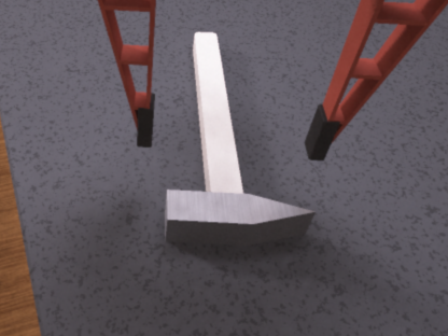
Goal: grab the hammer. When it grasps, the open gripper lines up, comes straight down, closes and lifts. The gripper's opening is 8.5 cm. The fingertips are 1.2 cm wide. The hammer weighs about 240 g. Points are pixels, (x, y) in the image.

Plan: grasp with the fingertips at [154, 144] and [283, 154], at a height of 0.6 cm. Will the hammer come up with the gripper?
Yes.
